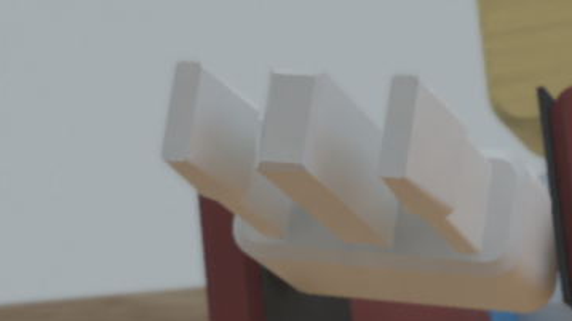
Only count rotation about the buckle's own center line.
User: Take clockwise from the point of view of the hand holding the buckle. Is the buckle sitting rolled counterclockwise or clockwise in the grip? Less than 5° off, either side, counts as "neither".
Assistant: counterclockwise
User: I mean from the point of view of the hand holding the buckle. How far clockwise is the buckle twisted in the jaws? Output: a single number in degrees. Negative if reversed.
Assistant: -13.7
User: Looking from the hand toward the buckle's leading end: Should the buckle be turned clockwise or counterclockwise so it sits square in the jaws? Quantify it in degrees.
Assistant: clockwise, 13.7°
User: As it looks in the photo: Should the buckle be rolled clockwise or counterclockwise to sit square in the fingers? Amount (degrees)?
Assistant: counterclockwise, 13.7°
